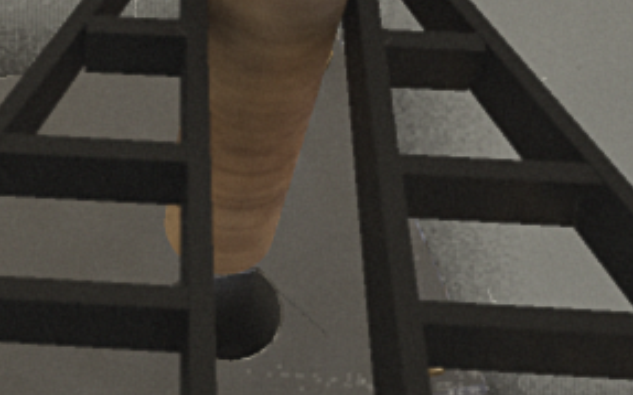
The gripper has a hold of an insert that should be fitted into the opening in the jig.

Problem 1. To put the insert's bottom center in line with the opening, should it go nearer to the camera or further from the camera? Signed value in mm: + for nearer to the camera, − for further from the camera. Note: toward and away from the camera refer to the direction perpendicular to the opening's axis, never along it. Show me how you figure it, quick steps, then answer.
Bottom at (219, 225), opening at (225, 307)
Gap along the axis ≈ 20.8 mm
Pushed straight in, it lands at (202, 312)
Its miss has a component of 10.2 px nearer to the camera
Scale that way ≈ 7.83 px/mm
Offset = 10.2 / 7.83 = 1.3 mm
Answer: -1.3

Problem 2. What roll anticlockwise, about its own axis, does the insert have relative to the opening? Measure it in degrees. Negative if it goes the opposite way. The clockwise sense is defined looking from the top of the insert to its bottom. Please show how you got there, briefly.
Across its bottom, its midline runs from (164, 222) to (273, 228)
Matched to the opening, that would run from (166, 234) to (271, 216)
So it's rolled about 15° clockwise
Answer: -15

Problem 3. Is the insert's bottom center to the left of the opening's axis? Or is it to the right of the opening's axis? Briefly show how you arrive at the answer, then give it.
Bottom at (219, 225), opening at (225, 307)
Gap along the axis ≈ 20.8 mm
Pushed straight in, it lands at (202, 312)
Its miss has a component of 22.0 px to the left
Scale that way ≈ 8.75 px/mm
Offset = 22.0 / 8.75 = 2.5 mm
Answer: Left

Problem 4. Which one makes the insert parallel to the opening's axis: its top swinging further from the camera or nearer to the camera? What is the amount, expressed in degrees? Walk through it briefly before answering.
If it were straight, the insert would be seen about 30° from end-on
It's seen about 30° from end-on
Its top leans 30 - 30 = 0°
Answer: 0°
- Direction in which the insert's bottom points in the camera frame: [0.01, 0.58, 0.81]
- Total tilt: 1°
